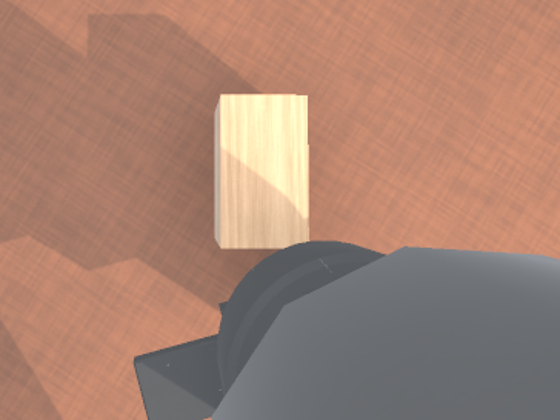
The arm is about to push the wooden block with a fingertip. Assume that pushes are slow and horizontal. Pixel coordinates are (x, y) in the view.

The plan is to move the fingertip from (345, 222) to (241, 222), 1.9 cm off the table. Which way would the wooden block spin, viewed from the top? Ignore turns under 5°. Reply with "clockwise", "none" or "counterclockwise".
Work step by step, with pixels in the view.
In the view, it goes mostly left.
The center of mass is at (256, 173).
The push's line passes below the center of mass.
Pushing left, below the center of mass, turns it clockwise.
Answer: clockwise
